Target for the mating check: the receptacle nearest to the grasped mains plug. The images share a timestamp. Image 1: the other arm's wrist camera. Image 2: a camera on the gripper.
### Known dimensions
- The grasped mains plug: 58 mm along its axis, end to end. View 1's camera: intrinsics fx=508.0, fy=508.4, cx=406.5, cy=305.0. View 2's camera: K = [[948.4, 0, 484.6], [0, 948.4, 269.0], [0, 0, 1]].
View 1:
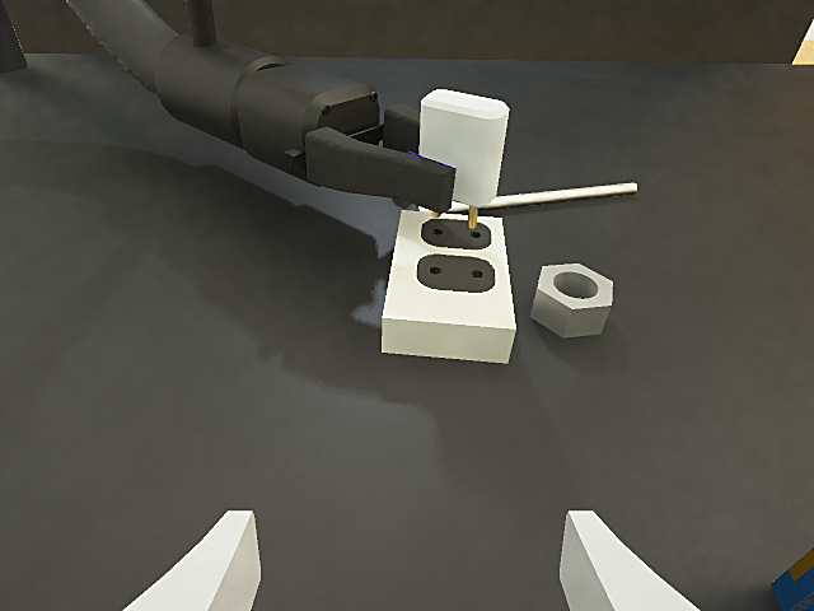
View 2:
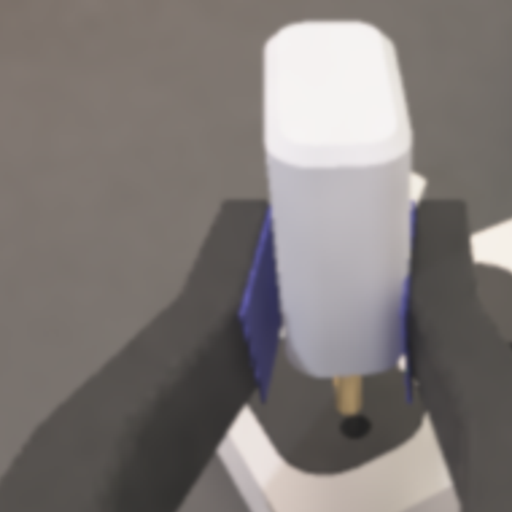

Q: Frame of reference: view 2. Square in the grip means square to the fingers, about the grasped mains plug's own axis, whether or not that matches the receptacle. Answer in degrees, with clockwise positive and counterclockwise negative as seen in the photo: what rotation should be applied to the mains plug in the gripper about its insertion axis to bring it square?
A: +9.8°

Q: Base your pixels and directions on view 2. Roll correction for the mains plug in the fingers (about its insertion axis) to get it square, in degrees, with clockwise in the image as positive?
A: 9.8°

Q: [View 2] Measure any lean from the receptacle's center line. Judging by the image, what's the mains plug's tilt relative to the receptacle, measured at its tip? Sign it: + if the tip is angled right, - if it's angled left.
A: -2.2°

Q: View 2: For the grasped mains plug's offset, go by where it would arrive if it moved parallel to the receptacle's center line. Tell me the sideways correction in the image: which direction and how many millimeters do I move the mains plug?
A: Left, 3 mm

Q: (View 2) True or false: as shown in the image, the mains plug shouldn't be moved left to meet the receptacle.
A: False

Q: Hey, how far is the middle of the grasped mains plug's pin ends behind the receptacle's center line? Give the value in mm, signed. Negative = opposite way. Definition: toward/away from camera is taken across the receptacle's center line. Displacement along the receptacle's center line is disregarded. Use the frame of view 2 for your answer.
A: -1

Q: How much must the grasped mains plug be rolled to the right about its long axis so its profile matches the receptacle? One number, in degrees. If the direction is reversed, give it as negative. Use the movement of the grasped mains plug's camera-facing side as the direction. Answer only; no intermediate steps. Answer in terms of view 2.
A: 24.1

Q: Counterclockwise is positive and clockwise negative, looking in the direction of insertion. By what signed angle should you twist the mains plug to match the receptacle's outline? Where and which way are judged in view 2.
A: +24.1°
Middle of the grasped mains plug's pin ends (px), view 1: x=453, y=221
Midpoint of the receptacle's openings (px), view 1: x=456, y=233
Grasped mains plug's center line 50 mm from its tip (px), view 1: x=463, y=119
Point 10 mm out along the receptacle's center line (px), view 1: x=458, y=215
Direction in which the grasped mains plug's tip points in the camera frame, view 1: [-0.02, 0.75, 0.66]
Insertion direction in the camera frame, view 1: [-0.05, 0.77, 0.63]
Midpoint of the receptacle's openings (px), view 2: x=331, y=392
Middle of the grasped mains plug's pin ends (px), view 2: x=345, y=365
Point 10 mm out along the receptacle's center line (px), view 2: x=326, y=354
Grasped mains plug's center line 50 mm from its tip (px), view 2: x=335, y=126
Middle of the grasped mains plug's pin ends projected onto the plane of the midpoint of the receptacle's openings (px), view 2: x=348, y=394
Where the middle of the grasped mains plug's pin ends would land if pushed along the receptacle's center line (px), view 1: x=451, y=235
